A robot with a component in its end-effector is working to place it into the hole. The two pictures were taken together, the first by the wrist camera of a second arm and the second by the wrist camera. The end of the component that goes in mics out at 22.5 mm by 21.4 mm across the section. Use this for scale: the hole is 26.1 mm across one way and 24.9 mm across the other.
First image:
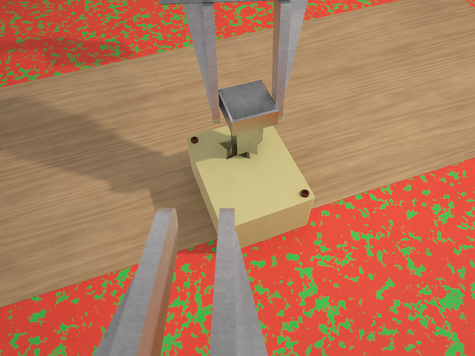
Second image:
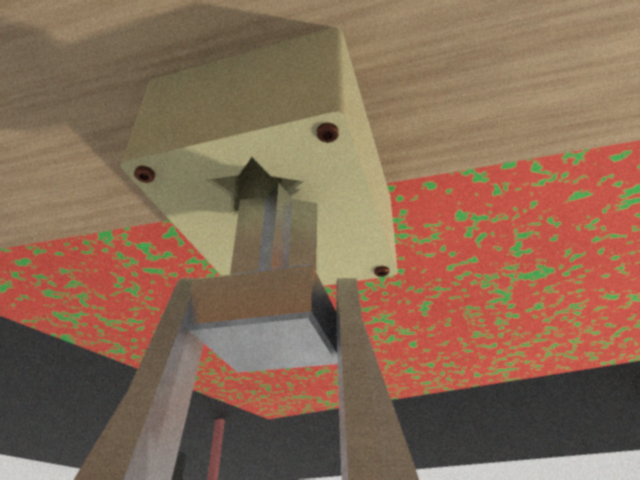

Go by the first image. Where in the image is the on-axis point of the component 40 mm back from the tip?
(247, 103)
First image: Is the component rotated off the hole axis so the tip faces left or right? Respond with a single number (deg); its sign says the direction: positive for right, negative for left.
0
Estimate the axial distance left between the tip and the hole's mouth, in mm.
5 mm
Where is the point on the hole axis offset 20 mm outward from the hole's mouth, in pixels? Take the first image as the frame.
(236, 127)
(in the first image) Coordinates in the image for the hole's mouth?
(237, 146)
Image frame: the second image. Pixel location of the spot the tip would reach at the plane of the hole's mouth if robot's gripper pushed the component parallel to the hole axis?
(280, 197)
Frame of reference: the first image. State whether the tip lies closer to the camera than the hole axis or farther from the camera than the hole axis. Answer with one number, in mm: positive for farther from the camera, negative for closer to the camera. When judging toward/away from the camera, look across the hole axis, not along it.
-2
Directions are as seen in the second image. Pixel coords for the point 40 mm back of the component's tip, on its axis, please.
(269, 334)
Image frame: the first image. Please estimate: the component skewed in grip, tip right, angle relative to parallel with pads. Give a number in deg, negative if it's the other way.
1
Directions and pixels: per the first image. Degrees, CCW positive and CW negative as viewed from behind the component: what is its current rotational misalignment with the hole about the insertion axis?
-3°
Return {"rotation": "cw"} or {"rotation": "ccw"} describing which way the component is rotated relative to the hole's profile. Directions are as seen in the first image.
{"rotation": "cw"}
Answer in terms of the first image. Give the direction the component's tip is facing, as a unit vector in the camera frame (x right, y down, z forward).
[0.01, 0.57, 0.82]
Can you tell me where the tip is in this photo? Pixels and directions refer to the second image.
(279, 209)
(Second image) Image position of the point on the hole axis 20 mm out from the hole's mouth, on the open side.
(249, 246)
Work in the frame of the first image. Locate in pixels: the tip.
(246, 144)
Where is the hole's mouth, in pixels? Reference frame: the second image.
(256, 191)
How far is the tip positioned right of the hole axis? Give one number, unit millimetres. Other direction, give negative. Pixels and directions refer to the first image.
7
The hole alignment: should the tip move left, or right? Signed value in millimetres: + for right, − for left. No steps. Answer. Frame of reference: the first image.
-7
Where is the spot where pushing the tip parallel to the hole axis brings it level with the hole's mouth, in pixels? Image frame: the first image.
(246, 148)
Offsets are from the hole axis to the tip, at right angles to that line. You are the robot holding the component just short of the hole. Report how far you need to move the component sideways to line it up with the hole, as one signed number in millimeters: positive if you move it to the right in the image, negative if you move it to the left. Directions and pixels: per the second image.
-7 mm
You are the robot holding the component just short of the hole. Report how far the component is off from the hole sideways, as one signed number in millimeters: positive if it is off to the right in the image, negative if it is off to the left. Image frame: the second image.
+7 mm
